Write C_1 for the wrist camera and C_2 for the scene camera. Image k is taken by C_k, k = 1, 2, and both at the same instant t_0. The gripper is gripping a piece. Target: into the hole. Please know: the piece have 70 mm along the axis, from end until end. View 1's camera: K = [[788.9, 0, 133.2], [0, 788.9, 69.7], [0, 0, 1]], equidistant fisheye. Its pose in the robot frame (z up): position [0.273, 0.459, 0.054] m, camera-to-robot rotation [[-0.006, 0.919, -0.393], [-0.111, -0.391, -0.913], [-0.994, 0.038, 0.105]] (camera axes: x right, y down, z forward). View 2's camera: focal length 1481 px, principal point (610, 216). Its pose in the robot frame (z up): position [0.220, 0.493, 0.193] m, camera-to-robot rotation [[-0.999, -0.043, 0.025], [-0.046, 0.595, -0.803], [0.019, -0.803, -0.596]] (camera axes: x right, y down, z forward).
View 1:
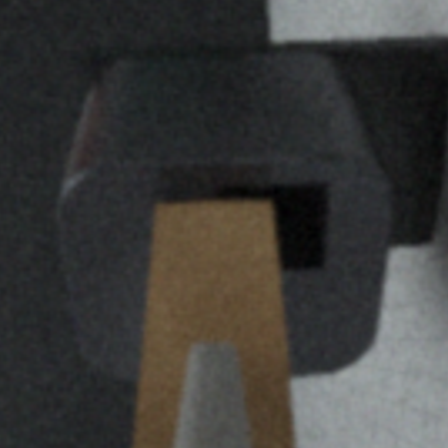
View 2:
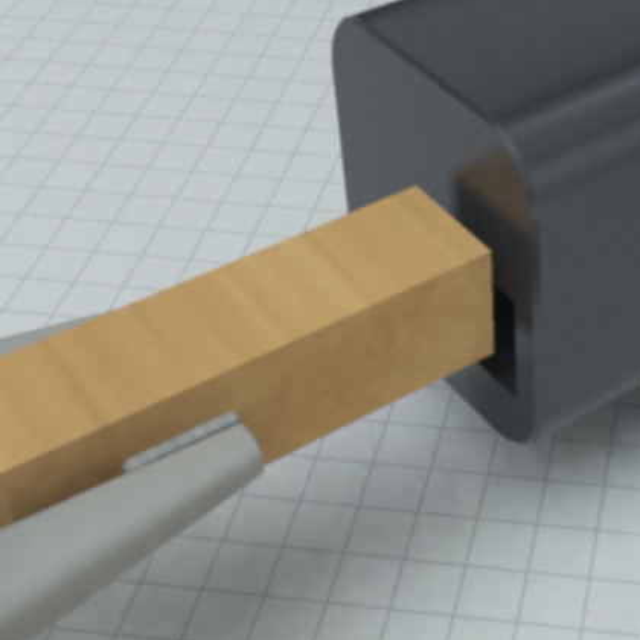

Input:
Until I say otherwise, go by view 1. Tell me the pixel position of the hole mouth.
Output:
(273, 229)

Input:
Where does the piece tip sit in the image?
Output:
(214, 247)

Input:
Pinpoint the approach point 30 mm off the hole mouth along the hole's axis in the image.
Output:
(286, 350)

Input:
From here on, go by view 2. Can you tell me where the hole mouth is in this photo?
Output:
(478, 318)

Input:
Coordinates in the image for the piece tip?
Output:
(454, 269)

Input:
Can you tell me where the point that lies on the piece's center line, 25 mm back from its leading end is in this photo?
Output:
(305, 337)

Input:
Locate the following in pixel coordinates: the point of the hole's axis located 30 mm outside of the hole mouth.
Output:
(305, 401)

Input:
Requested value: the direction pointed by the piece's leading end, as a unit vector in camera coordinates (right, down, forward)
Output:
[0.78, -0.36, 0.51]

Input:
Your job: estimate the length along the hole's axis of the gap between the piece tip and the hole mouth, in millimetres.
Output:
3 mm

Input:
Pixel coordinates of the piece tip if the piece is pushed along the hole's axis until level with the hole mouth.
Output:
(472, 261)

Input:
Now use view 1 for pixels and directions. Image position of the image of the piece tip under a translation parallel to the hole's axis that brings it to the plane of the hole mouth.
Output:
(214, 236)

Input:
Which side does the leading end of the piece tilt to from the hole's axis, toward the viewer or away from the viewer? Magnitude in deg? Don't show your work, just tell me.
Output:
0°

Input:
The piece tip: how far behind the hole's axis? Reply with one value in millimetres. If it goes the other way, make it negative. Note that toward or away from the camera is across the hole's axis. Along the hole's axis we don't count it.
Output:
0
